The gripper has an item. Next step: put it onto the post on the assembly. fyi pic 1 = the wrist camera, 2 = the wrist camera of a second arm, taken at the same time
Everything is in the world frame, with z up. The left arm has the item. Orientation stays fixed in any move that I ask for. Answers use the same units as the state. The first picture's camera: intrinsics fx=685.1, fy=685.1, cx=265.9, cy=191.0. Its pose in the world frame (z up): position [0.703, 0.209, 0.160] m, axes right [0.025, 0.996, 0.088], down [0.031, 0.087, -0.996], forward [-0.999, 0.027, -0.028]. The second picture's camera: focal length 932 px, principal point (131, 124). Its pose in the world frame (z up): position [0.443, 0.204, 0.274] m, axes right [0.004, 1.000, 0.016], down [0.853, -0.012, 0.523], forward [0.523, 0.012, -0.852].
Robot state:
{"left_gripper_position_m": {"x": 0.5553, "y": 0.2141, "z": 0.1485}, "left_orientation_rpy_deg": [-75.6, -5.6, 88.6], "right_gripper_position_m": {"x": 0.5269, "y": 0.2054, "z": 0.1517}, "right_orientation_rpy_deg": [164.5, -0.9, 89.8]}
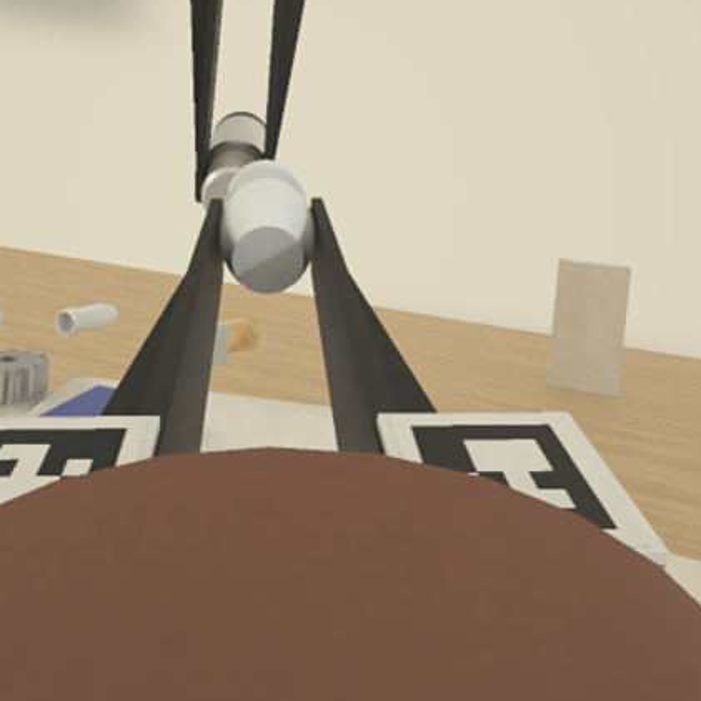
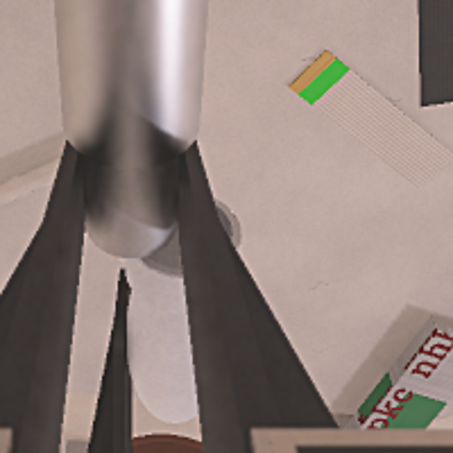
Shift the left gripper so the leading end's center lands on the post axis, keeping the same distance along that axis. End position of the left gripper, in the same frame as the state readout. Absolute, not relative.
{"x": 0.5552, "y": 0.2056, "z": 0.1478}

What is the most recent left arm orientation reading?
[-75.6, -5.6, 88.6]
